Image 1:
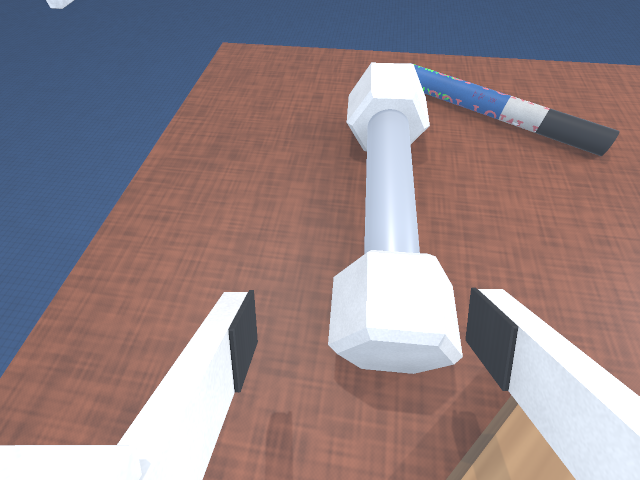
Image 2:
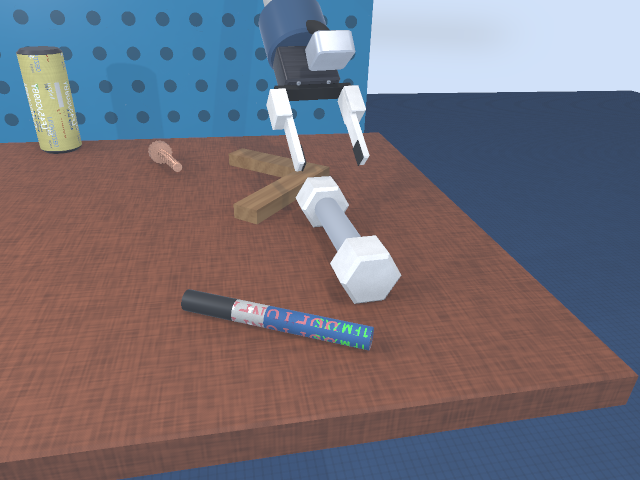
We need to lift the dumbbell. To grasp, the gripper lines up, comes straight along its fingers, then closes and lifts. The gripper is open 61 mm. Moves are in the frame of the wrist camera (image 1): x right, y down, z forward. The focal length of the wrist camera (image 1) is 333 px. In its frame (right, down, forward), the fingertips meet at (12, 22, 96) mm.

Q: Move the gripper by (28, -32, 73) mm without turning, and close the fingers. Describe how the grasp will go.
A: It's held firmly, and lifts cleanly.
